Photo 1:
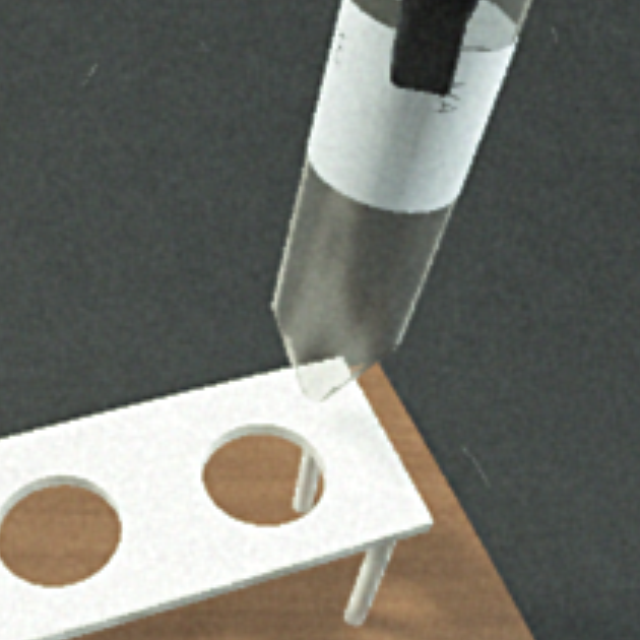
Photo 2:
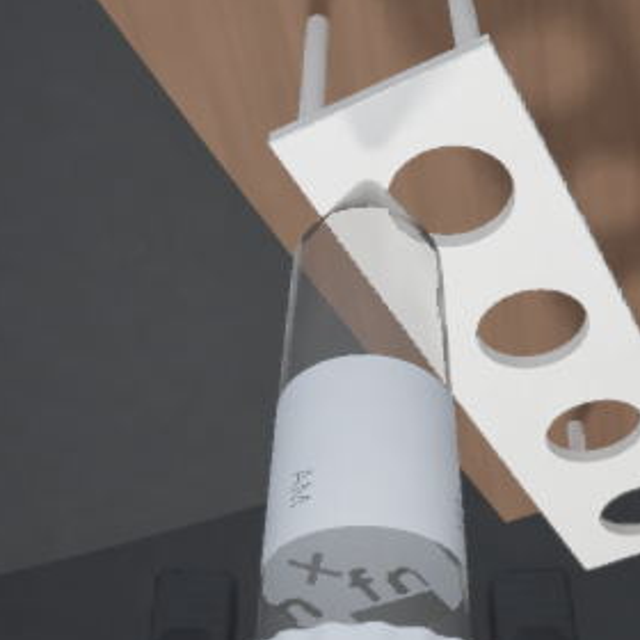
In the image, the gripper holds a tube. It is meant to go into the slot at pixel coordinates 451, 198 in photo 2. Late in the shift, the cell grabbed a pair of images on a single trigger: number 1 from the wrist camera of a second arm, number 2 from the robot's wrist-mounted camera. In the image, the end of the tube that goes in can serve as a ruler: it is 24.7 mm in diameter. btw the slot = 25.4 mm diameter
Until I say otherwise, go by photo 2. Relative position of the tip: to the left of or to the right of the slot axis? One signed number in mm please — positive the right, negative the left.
-16
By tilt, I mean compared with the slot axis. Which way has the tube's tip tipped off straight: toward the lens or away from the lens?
Away from the lens, by 4.2°.
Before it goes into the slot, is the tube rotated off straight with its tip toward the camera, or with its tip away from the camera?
It's rotated with its tip away from the camera.
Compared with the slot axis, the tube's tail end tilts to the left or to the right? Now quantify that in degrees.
0.5 degrees left
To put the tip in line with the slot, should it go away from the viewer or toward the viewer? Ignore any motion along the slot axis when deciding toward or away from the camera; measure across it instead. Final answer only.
Away
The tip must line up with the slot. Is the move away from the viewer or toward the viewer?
Away
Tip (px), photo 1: [315, 390]
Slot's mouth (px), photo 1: [264, 473]
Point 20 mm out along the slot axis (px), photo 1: [273, 409]
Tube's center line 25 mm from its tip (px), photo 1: [342, 302]
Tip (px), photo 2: [368, 193]
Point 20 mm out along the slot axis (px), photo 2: [459, 267]
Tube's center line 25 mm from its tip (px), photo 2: [367, 279]
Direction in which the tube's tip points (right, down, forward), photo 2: [0.00, -0.52, 0.85]
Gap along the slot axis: 8 mm
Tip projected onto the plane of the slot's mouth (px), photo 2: [368, 166]
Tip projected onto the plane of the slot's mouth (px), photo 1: [310, 416]
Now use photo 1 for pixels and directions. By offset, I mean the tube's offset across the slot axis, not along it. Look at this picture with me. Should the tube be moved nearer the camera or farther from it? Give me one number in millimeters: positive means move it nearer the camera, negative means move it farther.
+16 mm
